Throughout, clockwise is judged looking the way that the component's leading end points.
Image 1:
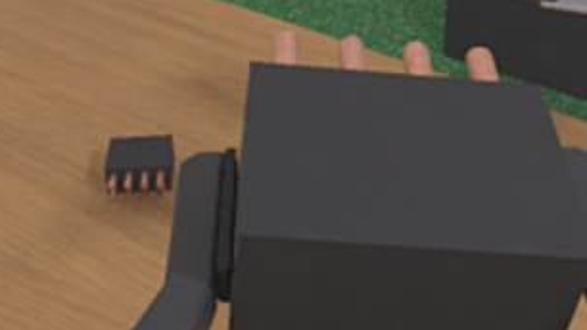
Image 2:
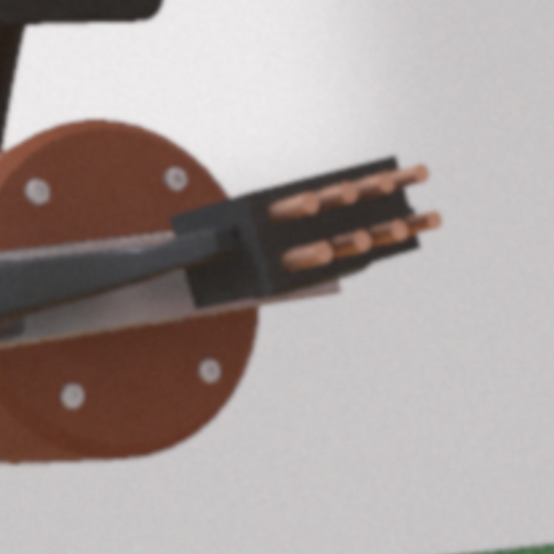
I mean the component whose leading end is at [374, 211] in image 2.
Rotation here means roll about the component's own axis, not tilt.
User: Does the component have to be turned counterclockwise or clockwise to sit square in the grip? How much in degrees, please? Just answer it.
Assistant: 7° counterclockwise

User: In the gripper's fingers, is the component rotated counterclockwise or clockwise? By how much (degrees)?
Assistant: 7° clockwise
